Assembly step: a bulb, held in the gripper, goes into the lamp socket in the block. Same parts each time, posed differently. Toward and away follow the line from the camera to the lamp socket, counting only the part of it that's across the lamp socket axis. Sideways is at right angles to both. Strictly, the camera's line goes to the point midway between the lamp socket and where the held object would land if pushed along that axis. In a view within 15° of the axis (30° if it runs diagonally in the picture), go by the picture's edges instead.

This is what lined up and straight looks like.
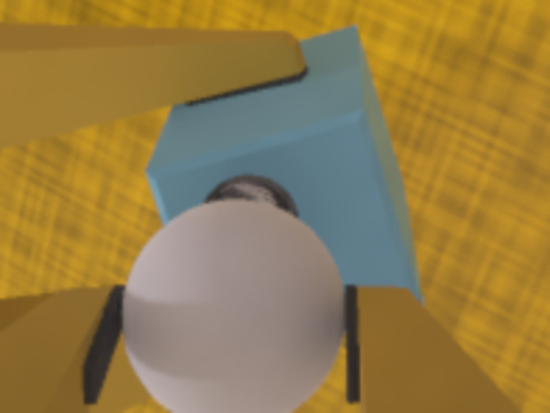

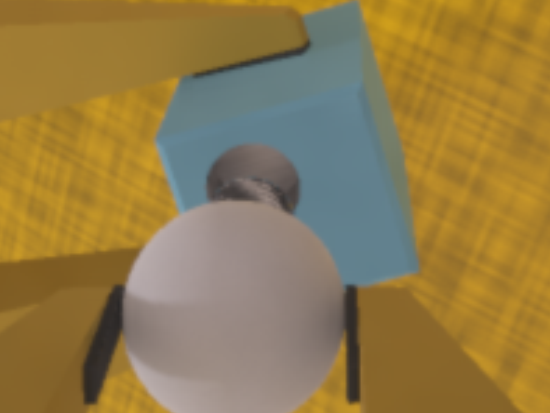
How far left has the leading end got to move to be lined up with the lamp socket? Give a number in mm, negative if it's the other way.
0.4
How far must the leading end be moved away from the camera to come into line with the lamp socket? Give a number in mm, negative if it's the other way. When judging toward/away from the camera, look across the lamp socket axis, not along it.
-0.3
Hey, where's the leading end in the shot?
(250, 217)
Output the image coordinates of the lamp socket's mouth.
(253, 188)
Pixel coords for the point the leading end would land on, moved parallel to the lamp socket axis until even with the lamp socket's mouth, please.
(255, 191)
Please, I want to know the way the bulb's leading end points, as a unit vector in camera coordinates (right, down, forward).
[0.00, -0.21, 0.98]
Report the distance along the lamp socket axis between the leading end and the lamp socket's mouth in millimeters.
9.4 mm

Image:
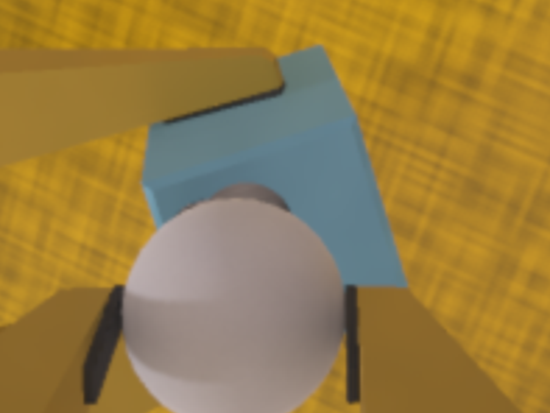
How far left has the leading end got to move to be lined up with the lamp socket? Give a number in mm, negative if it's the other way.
-5.1
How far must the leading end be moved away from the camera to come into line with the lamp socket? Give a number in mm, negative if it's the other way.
-0.1
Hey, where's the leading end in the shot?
(207, 241)
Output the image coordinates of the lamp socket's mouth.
(245, 230)
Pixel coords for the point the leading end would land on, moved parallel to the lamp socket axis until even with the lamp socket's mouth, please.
(207, 234)
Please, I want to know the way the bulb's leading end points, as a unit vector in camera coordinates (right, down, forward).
[-0.22, -0.09, 0.97]
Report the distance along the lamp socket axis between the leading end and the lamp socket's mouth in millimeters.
2.9 mm

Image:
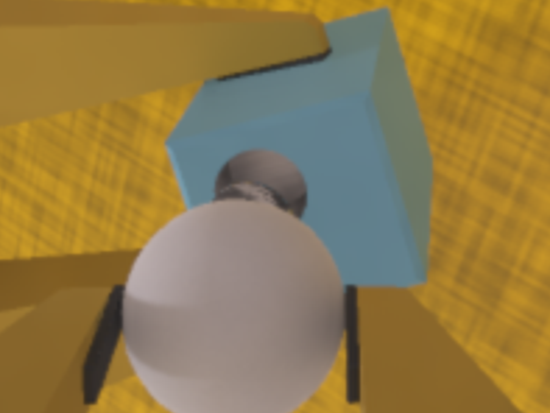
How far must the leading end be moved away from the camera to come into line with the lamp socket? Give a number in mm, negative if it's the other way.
0.1
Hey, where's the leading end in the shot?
(249, 222)
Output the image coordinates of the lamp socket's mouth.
(260, 193)
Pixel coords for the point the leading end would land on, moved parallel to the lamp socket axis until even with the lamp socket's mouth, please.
(260, 192)
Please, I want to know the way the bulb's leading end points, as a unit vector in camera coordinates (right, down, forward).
[-0.01, -0.19, 0.98]
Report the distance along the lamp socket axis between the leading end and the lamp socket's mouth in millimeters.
10.5 mm

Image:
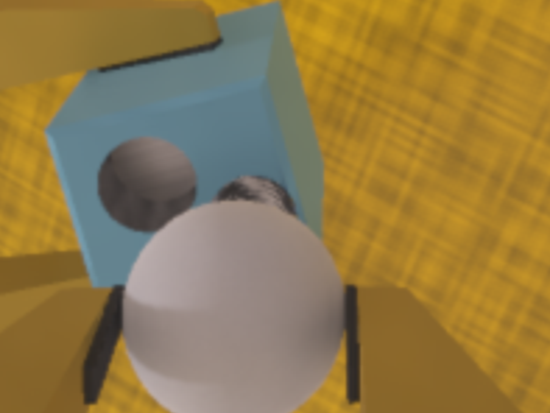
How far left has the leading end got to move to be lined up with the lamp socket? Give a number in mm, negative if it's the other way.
14.5
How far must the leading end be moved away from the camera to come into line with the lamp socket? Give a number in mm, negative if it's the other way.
-0.1
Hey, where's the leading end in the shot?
(253, 215)
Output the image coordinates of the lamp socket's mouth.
(147, 185)
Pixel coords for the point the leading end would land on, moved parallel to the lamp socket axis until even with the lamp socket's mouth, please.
(253, 214)
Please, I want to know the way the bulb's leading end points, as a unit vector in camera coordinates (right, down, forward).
[0.01, -0.23, 0.97]
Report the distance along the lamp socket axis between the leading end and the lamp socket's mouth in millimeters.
0.4 mm
